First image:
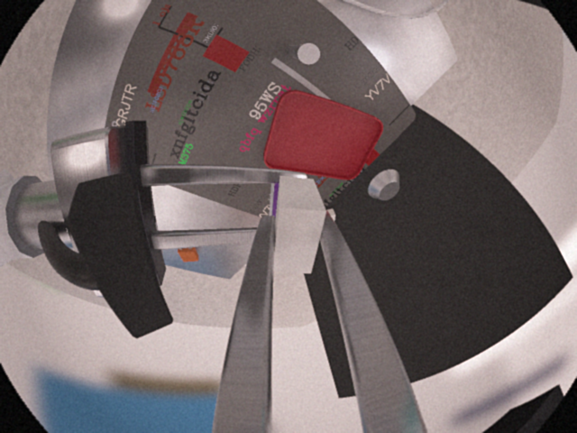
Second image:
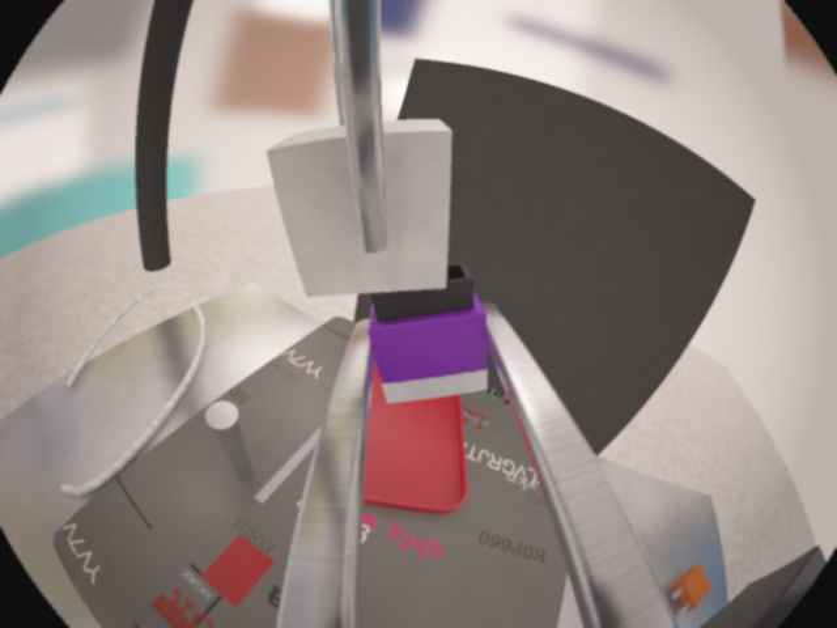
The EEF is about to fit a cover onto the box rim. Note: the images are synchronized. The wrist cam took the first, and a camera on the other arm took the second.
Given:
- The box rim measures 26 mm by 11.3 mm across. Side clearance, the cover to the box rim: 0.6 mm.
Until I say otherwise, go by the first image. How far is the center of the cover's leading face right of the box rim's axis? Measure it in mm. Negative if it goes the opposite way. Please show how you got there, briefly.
Leading end at (292, 205), box rim at (297, 217)
Gap along the axis ≈ 5.6 mm
Pushed straight on, it lands at (289, 201)
Its miss has a component of 7.8 px left
Scale that way ≈ 1.69 px/mm
Offset = 7.8 / 1.69 = 4.6 mm
So: -4.6
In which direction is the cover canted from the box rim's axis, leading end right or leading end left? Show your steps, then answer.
Leading end at (292, 205)
30 mm back along its center line: (296, 239)
If it were straight, that would be at (314, 233)
The difference has a component of 17.7 px left
At about 2.35 px/mm, that's 17.7 / 2.35 = 7.5 mm
Its back end leans asin(7.5 / 30) = 14° that way, so its leading end points right
So: right
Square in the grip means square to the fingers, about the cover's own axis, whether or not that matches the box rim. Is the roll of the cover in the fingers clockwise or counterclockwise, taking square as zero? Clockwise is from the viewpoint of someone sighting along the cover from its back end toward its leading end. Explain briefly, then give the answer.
Across its leading end, its midline runs from (277, 203) to (308, 206)
Square in the fingers, that would run from (277, 206) to (308, 203)
So it's rolled about 13° clockwise
So: clockwise
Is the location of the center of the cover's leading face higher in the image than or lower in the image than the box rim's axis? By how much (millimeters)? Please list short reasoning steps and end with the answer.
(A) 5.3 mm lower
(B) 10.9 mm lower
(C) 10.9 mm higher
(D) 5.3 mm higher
Leading end at (292, 205), box rim at (297, 217)
Gap along the axis ≈ 5.6 mm
Pushed straight on, it lands at (289, 201)
Its miss has a component of 17.5 px up in the image
Scale that way ≈ 1.6 px/mm
Offset = 17.5 / 1.6 = 10.9 mm
So: C
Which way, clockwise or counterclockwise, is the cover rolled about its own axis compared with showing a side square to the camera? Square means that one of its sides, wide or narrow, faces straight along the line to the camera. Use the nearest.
clockwise
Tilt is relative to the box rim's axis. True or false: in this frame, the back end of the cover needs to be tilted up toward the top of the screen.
True
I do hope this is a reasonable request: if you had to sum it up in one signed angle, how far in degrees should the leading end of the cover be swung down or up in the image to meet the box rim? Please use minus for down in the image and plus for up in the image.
-4°
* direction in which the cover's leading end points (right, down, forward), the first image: [-0.05, -0.50, 0.87]
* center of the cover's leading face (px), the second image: (376, 270)
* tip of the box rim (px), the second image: (420, 276)
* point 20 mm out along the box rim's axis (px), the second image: (409, 201)
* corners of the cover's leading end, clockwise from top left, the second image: (320, 257), (437, 248), (445, 288), (307, 298)
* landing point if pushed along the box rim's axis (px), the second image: (380, 291)
